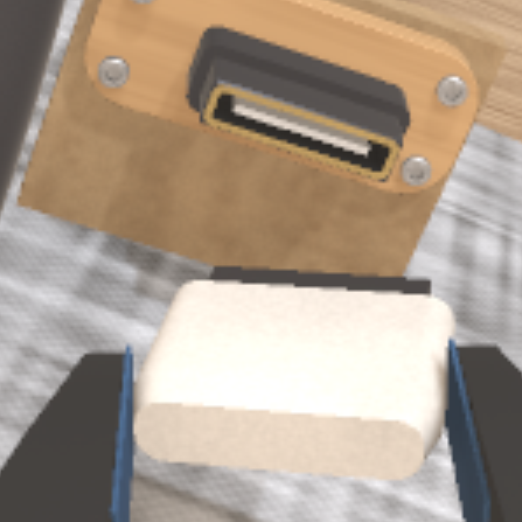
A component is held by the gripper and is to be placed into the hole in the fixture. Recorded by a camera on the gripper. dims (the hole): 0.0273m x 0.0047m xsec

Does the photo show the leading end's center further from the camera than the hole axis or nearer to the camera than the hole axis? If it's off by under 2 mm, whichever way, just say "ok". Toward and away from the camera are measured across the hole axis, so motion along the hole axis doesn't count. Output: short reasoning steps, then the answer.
Leading end at (321, 286), hole at (302, 132)
Gap along the axis ≈ 47.3 mm
Pushed straight in, it lands at (303, 124)
Its miss has a component of 7.8 px nearer to the camera
Scale that way ≈ 6.1 px/mm
Offset = 7.8 / 6.1 = 1.3 mm
So: ok

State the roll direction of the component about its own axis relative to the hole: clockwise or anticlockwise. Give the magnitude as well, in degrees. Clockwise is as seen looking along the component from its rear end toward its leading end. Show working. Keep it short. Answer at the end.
Across its leading end, its midline runs from (214, 279) to (430, 293)
Matched to the hole, that would run from (220, 244) to (421, 327)
So it's rolled about 21° anticlockwise
So: Anticlockwise, 21°

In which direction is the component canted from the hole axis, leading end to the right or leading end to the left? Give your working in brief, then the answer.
Leading end at (321, 286)
30 mm back along its center line: (286, 410)
If it were straight, that would be at (337, 429)
The difference has a component of 48.5 px to the left
At about 9.42 px/mm, that's 48.5 / 9.42 = 5.1 mm
Its rear end leans asin(5.1 / 30) = 10° that way, so its leading end points to the right
So: Right

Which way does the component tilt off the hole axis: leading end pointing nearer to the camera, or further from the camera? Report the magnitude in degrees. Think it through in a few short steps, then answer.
Leading end at (321, 286)
30 mm back along its center line: (286, 410)
If it were straight, that would be at (337, 429)
The difference has a component of 21.0 px nearer to the camera
At about 7.67 px/mm, that's 21.0 / 7.67 = 2.7 mm
Its rear end leans asin(2.7 / 30) = 5° that way, so its leading end points further from the camera
So: Further, 5°
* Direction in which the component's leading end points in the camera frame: [0.21, -0.42, 0.88]
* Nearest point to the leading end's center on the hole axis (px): (320, 295)
